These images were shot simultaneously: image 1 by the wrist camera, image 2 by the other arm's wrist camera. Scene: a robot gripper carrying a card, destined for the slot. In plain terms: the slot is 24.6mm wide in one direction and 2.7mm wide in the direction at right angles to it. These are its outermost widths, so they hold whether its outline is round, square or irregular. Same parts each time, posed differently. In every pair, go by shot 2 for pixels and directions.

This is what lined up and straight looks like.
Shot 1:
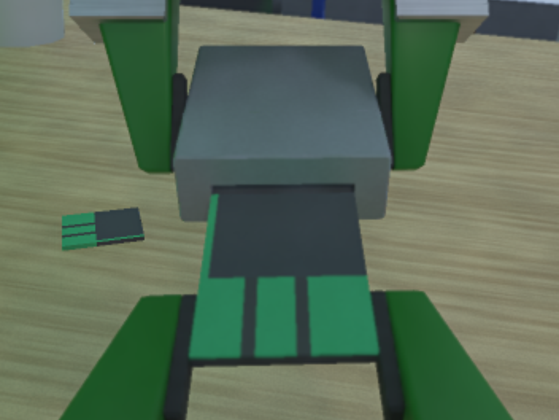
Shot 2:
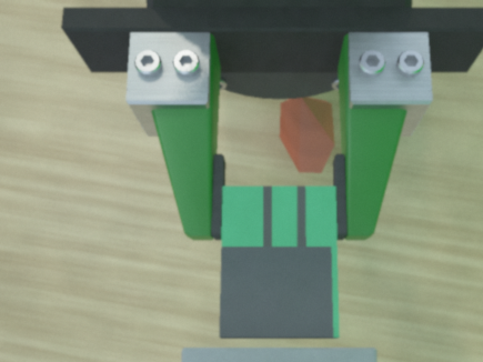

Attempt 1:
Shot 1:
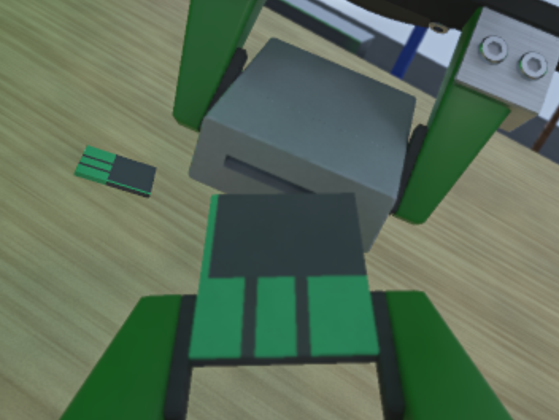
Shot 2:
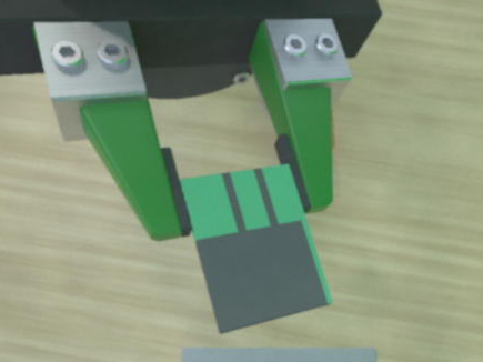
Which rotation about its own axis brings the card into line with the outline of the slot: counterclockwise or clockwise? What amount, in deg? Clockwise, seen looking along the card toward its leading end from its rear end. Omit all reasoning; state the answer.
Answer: 18° clockwise

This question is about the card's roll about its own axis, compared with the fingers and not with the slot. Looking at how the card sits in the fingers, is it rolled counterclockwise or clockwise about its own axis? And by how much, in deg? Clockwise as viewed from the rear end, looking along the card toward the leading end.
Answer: 0°

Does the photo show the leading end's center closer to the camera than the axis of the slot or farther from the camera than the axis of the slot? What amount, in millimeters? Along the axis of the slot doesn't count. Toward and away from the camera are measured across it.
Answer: 1.9 mm closer

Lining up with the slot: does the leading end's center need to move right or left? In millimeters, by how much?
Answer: 0.2 mm right

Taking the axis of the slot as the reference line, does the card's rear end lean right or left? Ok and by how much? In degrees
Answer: 17° left
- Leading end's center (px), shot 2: (278, 318)
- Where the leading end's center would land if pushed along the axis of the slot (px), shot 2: (278, 347)

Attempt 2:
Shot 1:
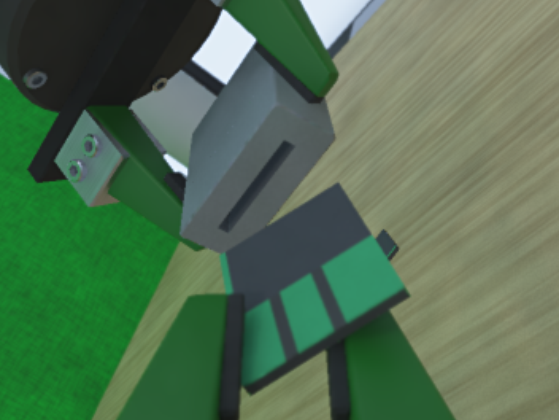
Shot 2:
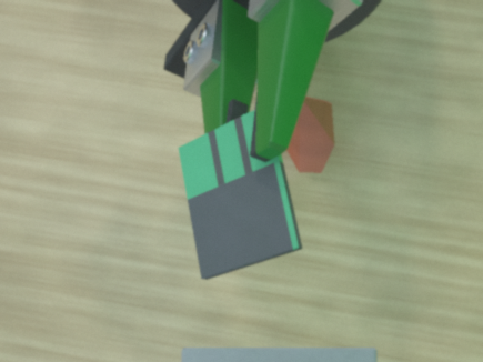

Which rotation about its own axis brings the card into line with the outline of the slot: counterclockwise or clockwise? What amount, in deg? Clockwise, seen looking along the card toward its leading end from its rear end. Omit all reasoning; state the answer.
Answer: 27° counterclockwise

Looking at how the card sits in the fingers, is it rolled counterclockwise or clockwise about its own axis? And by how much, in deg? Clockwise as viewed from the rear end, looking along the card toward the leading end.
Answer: 30° counterclockwise

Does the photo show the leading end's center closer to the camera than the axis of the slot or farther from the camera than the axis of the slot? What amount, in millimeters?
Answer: 1.2 mm farther

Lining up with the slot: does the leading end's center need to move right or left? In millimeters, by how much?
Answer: 6.1 mm right

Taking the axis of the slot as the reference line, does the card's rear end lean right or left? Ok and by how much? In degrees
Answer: 12° left
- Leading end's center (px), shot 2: (249, 264)
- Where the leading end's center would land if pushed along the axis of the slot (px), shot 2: (248, 348)
